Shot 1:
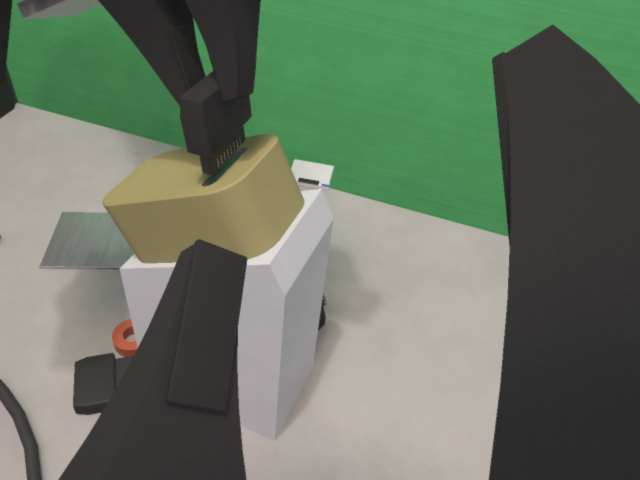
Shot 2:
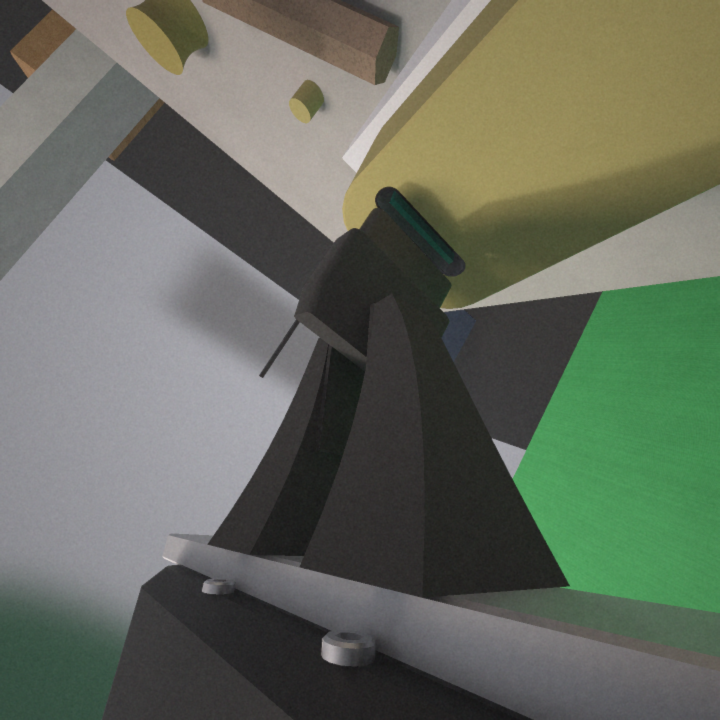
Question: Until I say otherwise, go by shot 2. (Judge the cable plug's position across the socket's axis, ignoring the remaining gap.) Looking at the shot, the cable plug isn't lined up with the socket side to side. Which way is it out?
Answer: Left

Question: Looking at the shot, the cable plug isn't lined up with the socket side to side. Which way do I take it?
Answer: Right

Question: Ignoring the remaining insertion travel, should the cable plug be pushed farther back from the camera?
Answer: No.

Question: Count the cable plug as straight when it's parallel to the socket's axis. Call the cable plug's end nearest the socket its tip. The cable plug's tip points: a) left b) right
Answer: b

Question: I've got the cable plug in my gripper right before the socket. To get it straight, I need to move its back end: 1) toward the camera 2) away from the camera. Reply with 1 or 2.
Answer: 1

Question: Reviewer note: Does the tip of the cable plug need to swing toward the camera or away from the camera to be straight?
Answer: The tip needs to swing 16° away from the camera.

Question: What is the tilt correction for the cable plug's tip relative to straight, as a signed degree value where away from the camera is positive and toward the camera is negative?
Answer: +16°
